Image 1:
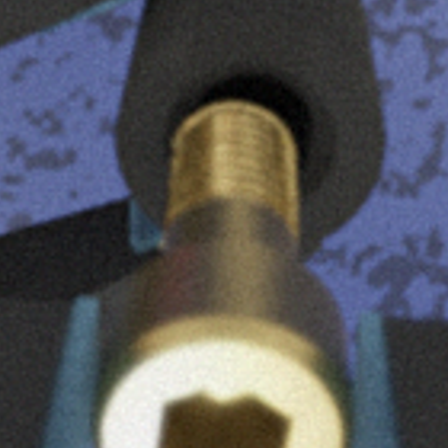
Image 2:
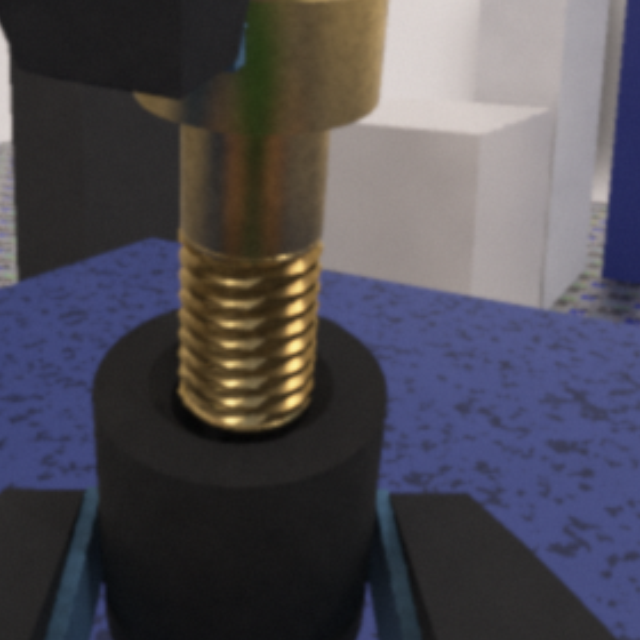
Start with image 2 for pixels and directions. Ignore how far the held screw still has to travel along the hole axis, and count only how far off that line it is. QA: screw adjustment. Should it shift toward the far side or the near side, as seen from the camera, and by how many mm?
Far side, 1.6 mm

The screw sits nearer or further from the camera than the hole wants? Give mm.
Nearer, 1.6 mm.
